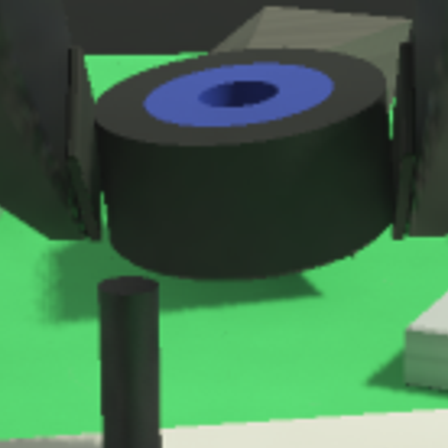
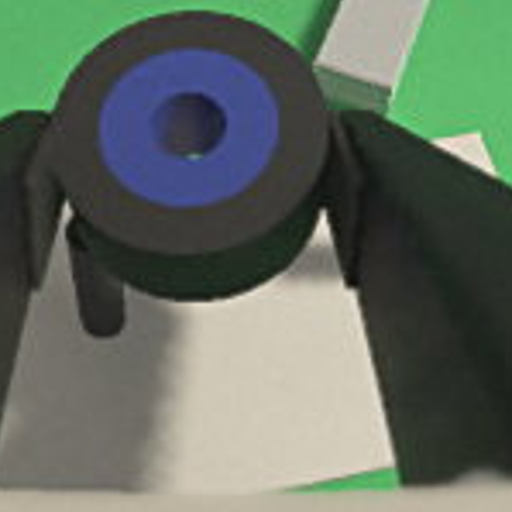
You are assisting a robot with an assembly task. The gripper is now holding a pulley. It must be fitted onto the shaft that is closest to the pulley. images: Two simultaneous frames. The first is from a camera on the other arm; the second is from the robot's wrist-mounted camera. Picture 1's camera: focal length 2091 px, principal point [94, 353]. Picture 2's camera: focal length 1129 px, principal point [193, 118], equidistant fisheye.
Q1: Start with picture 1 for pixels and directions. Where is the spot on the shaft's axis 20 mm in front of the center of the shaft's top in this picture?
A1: [124, 138]
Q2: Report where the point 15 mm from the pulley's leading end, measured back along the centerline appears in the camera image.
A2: [240, 118]
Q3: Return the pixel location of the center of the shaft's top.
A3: [128, 285]
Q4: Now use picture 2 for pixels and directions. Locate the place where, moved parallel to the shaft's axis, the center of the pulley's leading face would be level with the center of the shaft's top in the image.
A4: [197, 211]
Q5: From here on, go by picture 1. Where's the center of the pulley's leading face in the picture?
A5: [251, 225]
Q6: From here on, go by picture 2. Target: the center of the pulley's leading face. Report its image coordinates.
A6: [198, 186]
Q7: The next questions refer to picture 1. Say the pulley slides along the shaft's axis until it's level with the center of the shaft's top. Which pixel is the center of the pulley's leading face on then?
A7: [251, 277]
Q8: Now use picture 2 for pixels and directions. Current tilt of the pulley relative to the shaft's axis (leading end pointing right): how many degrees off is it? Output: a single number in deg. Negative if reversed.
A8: 5
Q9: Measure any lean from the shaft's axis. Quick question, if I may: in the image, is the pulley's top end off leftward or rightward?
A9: It is off 5° leftward.
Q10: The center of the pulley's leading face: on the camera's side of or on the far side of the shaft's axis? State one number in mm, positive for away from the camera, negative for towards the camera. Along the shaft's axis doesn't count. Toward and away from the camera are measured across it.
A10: 2.4
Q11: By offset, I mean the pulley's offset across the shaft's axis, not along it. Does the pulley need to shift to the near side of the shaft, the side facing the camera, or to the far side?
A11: near
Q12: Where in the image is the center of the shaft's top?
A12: [91, 230]
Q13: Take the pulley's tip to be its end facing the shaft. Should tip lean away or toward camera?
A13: toward
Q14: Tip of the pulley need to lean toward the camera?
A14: Yes
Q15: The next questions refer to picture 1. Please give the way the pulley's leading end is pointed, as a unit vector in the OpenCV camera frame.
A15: [0.12, 0.90, 0.42]
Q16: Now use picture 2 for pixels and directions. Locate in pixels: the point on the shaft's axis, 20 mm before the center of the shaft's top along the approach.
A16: [81, 157]
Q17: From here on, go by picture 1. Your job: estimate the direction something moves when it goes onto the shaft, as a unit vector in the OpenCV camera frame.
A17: [0.03, 0.94, 0.34]
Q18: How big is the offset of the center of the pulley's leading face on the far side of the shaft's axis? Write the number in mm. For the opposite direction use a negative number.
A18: 2.7
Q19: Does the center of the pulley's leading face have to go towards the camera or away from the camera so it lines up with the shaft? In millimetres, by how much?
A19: towards, 2.7 mm
